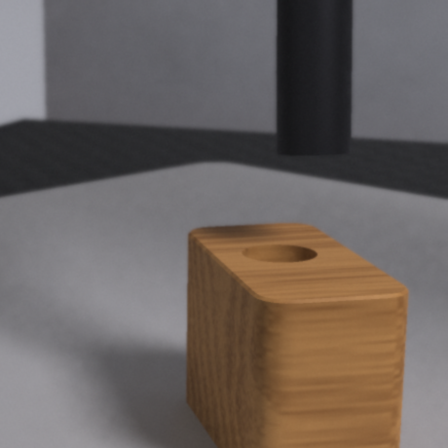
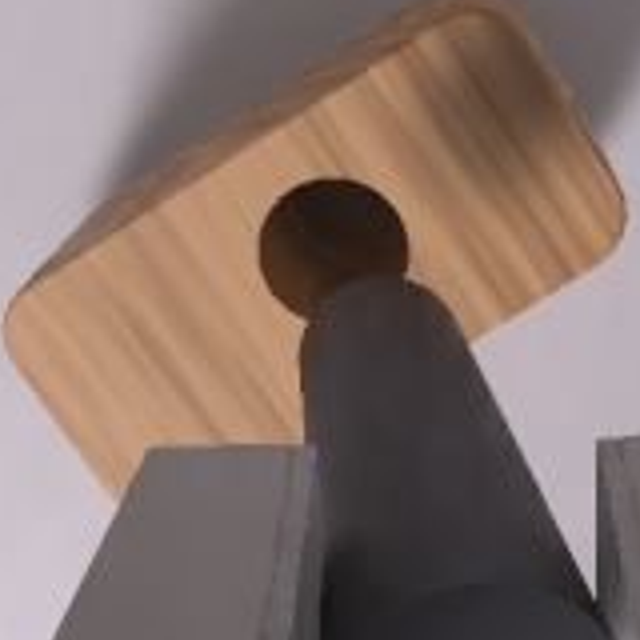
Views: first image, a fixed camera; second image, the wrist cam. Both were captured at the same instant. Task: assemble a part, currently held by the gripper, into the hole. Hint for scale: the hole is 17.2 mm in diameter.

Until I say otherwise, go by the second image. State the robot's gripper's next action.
Swing the part's back end 6 degrees left and 3 degrees toward the bottom of the picture, pivoting on its tip. Move the part 6 mm left and 6 mm toward the top of the picture. Then slide it straight in.
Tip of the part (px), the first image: [313, 153]
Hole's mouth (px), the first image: [279, 253]
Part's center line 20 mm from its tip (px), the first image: [314, 64]
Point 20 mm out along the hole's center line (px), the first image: [282, 167]
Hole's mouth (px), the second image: [333, 252]
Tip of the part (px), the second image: [382, 357]
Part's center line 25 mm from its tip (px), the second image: [400, 426]
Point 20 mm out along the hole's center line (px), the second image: [321, 298]
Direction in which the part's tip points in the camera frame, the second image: [-0.09, -0.20, 0.98]
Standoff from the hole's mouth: 22 mm
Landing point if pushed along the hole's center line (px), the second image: [388, 300]
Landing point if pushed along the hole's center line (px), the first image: [310, 249]
